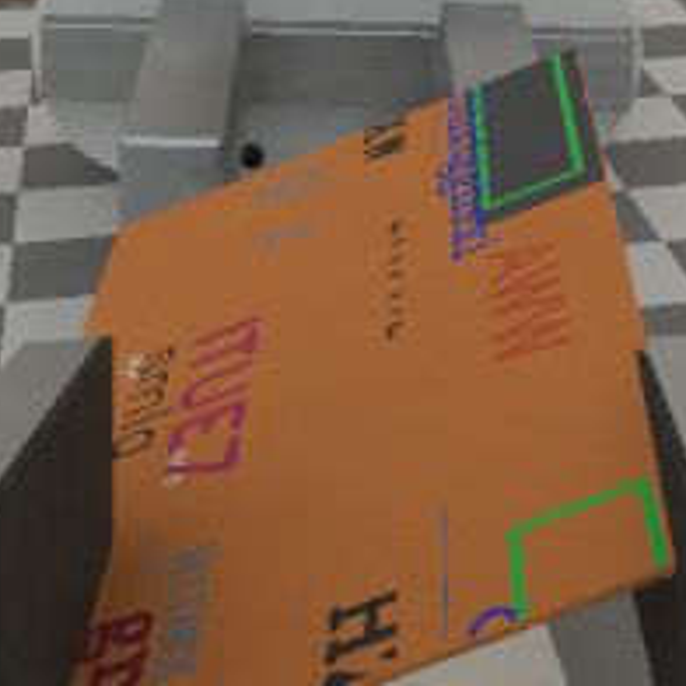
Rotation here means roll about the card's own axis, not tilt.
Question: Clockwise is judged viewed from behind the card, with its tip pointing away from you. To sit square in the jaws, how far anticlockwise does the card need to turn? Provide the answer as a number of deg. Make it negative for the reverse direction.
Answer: -22
